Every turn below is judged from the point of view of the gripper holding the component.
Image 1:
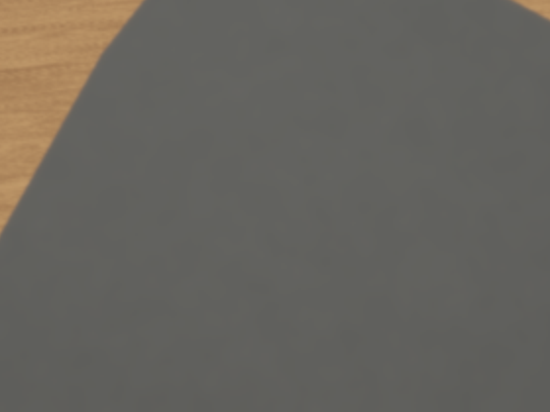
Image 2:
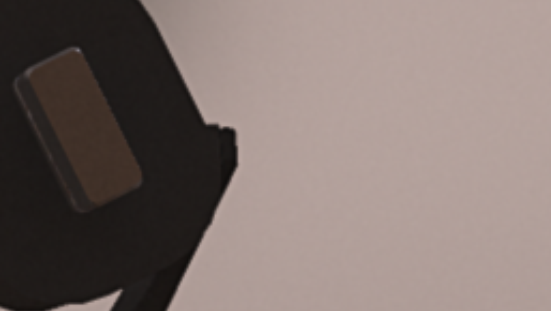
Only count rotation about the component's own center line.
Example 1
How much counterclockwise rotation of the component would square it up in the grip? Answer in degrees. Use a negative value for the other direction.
29

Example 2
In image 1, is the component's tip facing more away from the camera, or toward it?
away
